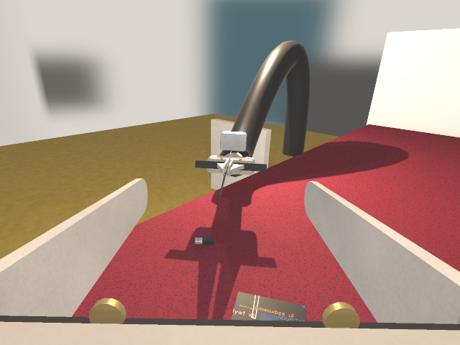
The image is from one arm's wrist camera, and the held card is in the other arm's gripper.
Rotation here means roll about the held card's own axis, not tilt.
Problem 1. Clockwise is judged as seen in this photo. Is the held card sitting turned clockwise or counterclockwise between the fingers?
Clockwise
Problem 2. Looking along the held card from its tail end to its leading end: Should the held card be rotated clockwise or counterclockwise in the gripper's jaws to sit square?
Clockwise
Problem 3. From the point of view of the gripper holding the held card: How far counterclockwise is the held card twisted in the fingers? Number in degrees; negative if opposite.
11
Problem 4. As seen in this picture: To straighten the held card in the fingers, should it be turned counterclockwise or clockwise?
Counterclockwise
